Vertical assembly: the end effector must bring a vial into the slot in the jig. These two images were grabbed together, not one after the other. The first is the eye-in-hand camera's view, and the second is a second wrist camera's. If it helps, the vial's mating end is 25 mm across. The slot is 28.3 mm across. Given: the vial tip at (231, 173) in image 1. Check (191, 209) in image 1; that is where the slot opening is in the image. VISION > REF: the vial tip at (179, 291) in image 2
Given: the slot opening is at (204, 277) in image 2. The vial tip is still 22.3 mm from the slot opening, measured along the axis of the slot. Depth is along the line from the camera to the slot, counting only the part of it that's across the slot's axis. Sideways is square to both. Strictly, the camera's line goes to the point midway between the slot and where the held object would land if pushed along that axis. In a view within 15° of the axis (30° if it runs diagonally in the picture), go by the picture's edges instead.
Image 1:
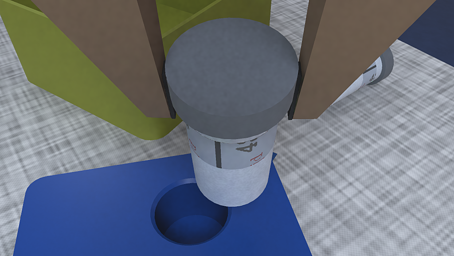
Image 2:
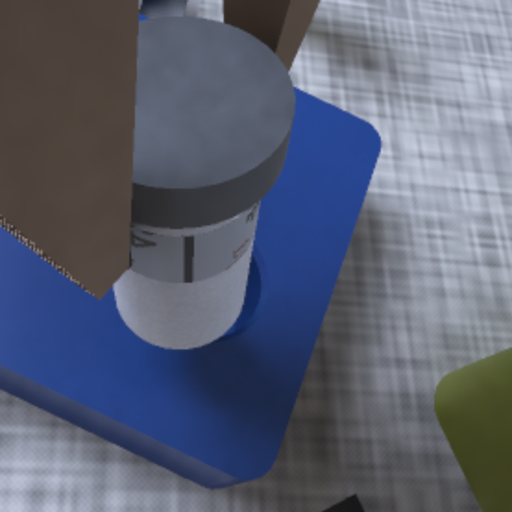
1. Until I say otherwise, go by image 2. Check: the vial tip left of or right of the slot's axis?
Left
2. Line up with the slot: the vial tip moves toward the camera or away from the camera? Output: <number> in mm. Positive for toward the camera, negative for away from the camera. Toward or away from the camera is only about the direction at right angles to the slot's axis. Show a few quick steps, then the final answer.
Image 2: tip at (179, 291), slot at (204, 277)
Image 1: tip at (231, 173), slot at (191, 209)
Let g be the gap along the axis, d the offset away from image 2's camera, and s the offset to the right in image 2
s ≈ -3.0 mm
In image 2 it looks -4.9 mm out along the axis: 0.4 g + 0.91 d + 0.02 s = -4.9
In image 1 it looks 10.2 mm out along the axis: 0.59 g + 0.04 d + 0.81 s = 10.2
Solving: g = 22.4 mm, d = -15.2 mm
=> -15.2
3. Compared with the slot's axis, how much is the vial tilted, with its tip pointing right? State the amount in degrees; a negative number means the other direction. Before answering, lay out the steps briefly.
Tip at (179, 291)
50 mm back along its center line: (178, 116)
If it were straight, that would be at (250, 166)
The difference has a component of 89.4 px left
At about 7.6 px/mm, that's 89.4 / 7.6 = 11.8 mm
Its top leans asin(11.8 / 50) = 14° that way, so its tip points right
=> 14
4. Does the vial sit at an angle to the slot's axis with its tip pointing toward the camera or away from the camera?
Toward
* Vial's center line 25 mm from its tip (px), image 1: (231, 133)
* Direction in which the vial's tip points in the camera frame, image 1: [0.00, 0.55, 0.84]
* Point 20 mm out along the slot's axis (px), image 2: (225, 244)
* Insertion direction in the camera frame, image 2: [-0.19, 0.41, 0.89]
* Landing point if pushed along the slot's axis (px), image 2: (161, 323)
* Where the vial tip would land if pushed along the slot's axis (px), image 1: (231, 212)
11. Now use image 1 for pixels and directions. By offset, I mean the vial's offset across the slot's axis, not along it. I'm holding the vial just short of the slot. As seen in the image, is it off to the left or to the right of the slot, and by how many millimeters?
To the right, 15.2 mm
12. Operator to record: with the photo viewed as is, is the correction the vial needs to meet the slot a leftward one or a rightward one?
Leftward
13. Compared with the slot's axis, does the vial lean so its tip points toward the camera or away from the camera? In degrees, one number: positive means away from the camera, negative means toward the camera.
14
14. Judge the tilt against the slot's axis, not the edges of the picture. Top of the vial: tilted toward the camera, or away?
Toward
